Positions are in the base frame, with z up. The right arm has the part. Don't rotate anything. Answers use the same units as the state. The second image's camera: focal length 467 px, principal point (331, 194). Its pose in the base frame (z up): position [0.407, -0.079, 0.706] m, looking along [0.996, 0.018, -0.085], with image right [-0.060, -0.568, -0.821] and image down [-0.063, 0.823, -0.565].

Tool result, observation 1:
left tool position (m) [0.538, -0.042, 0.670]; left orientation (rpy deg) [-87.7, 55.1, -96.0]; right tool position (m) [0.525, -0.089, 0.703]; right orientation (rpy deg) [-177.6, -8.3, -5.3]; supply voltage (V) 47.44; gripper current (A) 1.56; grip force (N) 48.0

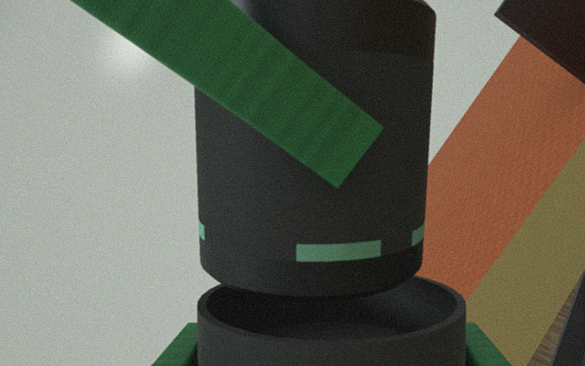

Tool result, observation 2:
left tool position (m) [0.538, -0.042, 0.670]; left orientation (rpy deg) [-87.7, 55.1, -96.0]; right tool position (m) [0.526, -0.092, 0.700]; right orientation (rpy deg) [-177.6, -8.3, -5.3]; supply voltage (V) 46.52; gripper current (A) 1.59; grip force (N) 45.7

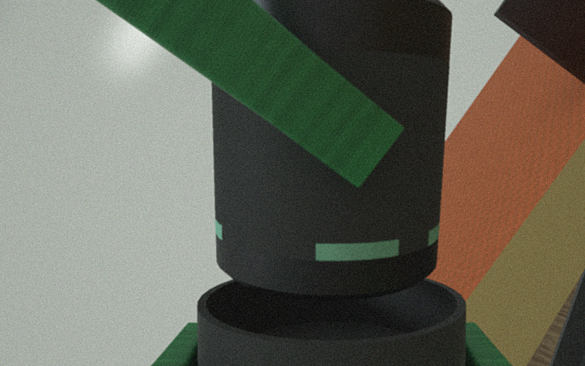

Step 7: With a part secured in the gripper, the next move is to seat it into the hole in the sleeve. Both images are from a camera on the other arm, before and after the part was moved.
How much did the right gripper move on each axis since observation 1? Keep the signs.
[0.001, -0.003, -0.003]
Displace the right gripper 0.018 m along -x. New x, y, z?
[0.508, -0.092, 0.700]
